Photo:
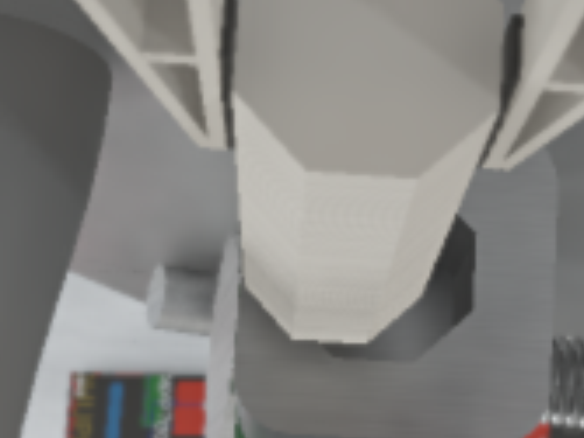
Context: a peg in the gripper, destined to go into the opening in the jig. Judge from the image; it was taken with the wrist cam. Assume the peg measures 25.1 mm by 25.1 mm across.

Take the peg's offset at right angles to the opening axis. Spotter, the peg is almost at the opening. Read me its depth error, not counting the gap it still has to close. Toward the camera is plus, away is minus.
+3 mm

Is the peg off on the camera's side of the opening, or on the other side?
the camera's side

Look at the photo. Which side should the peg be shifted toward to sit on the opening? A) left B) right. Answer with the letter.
B

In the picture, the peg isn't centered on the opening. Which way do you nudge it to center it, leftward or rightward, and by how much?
Rightward, 7 mm

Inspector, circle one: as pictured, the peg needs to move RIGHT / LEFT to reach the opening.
Right
